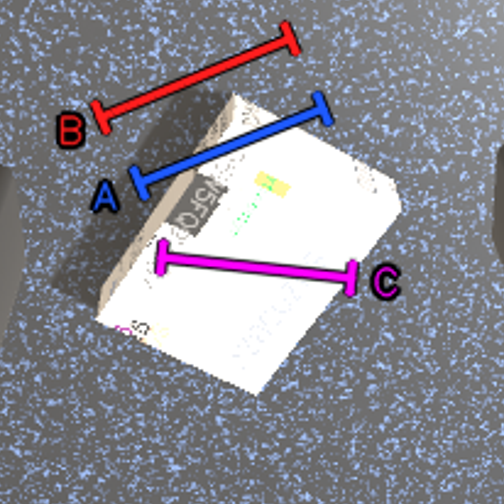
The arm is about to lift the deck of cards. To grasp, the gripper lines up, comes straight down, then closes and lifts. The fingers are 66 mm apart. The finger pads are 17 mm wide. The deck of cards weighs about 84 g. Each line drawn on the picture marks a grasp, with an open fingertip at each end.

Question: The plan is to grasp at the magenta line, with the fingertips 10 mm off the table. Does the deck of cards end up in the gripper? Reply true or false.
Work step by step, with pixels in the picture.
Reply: Open fingertips: [162, 257] and [351, 278]
Way in: a finger hits the deck of cards at [162, 253].
Answer: false
